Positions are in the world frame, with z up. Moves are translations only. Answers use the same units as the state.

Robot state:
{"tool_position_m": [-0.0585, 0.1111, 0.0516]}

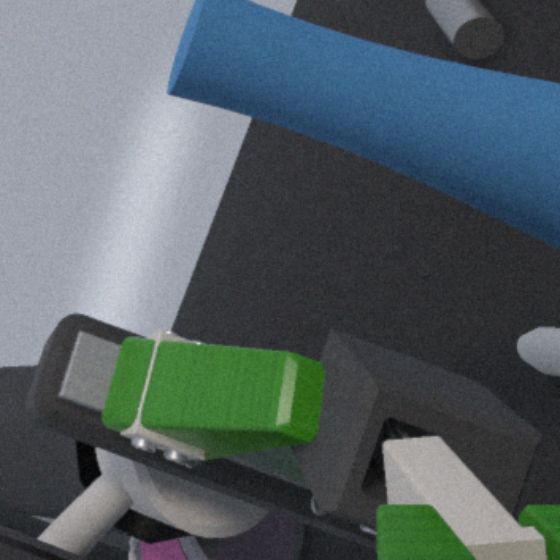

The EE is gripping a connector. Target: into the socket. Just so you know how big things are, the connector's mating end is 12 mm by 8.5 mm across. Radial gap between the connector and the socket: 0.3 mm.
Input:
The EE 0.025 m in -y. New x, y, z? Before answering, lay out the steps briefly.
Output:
Now at [-0.0585, 0.1111, 0.0516]
Move by [0.0000, -0.0250, 0.0000]
x: -0.0585 + 0.0000 = -0.0585
y: 0.1111 - 0.0250 = 0.0861
z: 0.0516 + 0.0000 = 0.0516
=> [-0.0585, 0.0861, 0.0516]
